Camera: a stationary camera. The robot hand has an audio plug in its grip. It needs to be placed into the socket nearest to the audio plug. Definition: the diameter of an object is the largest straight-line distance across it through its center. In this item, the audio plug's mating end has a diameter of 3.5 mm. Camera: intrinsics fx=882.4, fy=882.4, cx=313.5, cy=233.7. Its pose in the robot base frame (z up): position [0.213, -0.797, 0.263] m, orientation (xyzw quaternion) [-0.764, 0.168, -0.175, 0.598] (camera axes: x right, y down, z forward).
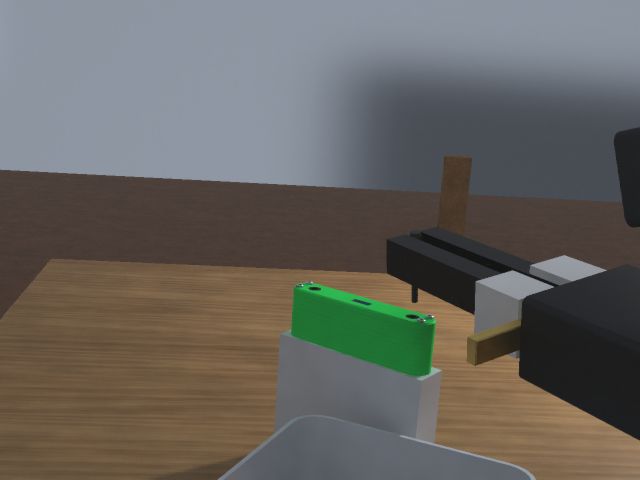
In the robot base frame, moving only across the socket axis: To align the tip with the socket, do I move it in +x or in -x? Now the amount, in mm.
1.0 mm -x
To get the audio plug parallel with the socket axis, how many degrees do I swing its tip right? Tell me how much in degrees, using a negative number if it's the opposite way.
-5
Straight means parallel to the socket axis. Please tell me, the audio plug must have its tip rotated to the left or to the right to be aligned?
To the left.
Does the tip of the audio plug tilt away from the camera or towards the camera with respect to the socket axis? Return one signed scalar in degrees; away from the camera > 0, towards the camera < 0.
6
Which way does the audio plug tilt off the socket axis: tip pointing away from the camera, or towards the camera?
Away
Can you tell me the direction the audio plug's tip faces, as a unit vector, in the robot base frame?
[0.13, 0.04, -0.99]
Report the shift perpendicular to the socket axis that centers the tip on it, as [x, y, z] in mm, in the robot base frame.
[-1.0, -0.7, 0.0]
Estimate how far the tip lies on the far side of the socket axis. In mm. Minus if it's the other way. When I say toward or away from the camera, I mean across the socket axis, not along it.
1.2
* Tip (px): (414,302)
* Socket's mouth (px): (412,316)
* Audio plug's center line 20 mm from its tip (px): (414,268)
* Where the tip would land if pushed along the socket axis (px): (413,316)
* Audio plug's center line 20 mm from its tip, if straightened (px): (417,267)
